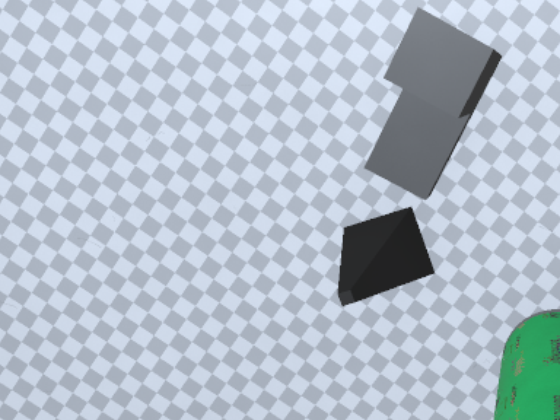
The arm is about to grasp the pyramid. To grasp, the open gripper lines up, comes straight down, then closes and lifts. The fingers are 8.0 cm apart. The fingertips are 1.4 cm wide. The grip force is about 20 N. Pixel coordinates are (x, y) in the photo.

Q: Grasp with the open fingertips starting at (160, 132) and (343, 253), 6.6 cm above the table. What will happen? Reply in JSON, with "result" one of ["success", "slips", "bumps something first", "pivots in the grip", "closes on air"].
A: {"result": "bumps something first"}
